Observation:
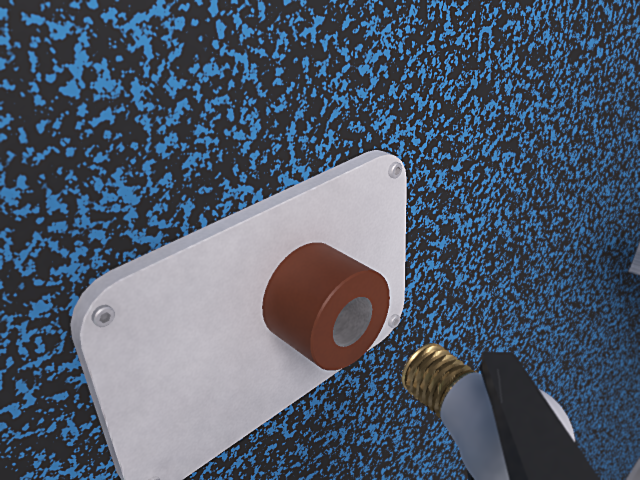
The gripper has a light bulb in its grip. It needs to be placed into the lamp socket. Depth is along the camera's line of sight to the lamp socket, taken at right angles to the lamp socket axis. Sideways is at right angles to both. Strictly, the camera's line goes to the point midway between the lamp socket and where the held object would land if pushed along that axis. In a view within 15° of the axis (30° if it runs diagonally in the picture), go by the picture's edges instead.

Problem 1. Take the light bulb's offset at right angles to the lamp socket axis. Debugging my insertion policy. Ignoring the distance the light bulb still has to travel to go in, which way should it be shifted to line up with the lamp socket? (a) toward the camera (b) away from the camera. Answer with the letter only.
b
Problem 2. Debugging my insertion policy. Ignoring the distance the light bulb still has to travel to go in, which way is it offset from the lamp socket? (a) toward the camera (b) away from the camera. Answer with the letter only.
a
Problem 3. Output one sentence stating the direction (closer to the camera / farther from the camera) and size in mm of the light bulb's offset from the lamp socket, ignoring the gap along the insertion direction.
The light bulb is 3.2 mm closer to the camera.
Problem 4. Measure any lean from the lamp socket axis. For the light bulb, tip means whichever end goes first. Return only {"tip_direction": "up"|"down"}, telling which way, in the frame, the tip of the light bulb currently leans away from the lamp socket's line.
{"tip_direction": "up"}
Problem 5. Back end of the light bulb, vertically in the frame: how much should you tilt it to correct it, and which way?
5.0°, up
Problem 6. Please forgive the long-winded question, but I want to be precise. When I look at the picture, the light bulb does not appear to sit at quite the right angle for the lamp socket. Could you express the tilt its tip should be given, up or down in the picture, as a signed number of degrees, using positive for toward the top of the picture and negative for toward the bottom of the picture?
-5.0°
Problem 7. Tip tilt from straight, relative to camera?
5.5° away from the camera.
